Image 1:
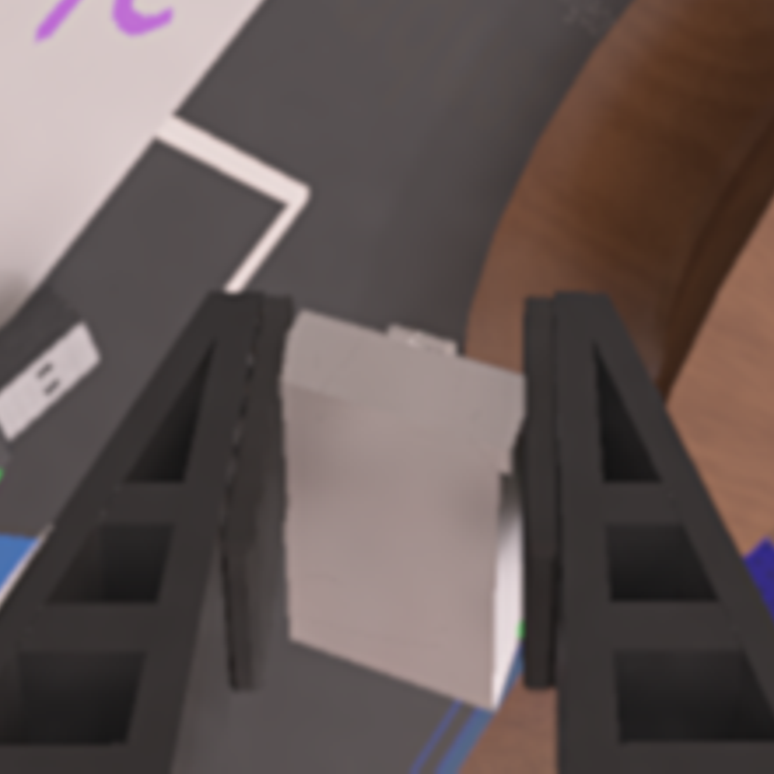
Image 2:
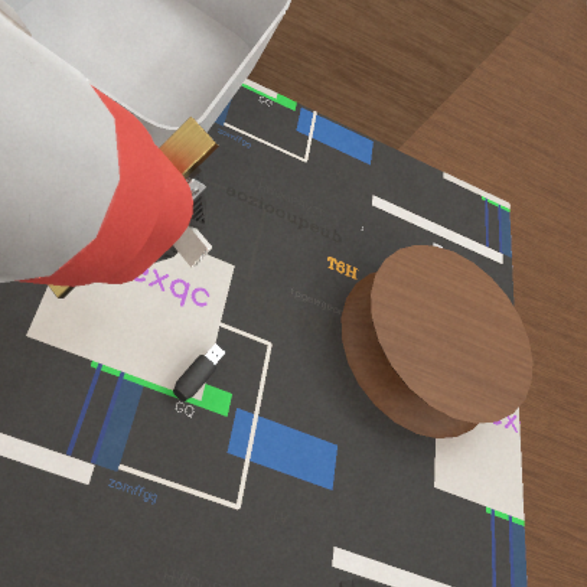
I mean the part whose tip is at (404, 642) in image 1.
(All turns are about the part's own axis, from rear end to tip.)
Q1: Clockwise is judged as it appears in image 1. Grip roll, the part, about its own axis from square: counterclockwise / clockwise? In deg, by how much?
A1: clockwise, 19 degrees

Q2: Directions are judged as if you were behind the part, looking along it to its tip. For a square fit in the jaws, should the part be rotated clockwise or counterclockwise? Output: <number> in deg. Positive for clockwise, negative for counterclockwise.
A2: -19

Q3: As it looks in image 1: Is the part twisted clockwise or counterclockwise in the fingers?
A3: clockwise
